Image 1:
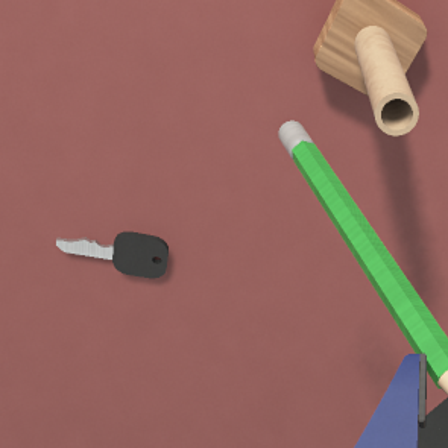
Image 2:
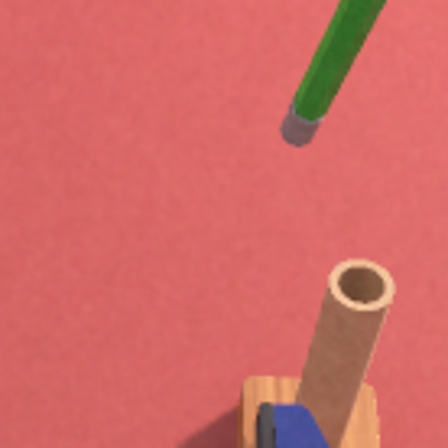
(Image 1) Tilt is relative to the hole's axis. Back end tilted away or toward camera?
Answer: away
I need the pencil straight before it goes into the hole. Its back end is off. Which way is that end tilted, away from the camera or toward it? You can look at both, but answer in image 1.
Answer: Away from the camera.
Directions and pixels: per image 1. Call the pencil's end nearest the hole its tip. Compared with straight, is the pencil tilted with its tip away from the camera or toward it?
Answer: It's tilted with its tip toward the camera.
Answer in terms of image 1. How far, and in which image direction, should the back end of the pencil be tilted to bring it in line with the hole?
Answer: 15° to the left
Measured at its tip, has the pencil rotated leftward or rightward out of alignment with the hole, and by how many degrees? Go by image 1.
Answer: Leftward, 15°
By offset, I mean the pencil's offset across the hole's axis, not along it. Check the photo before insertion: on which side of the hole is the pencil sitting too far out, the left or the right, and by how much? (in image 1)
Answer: The left, 31 mm
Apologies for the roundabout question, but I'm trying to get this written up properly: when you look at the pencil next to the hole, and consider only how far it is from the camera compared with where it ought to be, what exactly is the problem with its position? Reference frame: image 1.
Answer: It's too close to the camera
